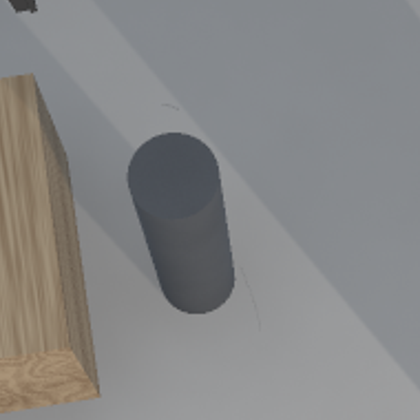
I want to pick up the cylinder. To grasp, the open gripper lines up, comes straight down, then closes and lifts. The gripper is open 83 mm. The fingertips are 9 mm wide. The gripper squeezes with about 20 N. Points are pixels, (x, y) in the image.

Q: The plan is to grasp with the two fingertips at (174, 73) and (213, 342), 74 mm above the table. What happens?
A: It's held firmly, and lifts cleanly.
